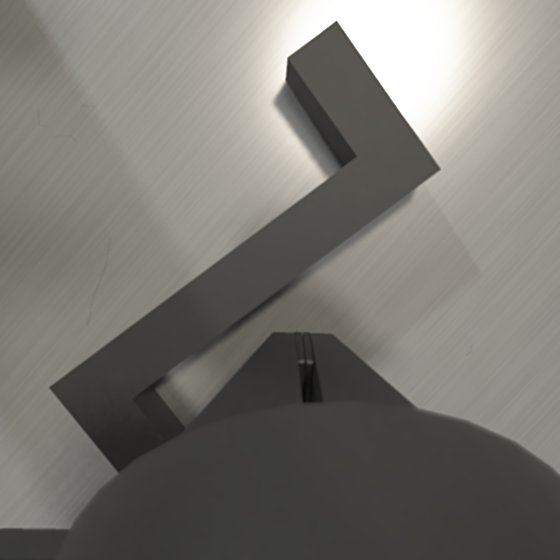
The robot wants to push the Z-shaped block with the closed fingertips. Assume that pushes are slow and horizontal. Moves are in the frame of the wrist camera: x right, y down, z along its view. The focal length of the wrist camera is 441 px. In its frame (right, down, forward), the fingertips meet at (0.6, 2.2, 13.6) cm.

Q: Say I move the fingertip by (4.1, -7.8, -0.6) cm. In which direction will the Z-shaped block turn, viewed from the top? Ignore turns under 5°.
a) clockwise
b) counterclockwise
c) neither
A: b
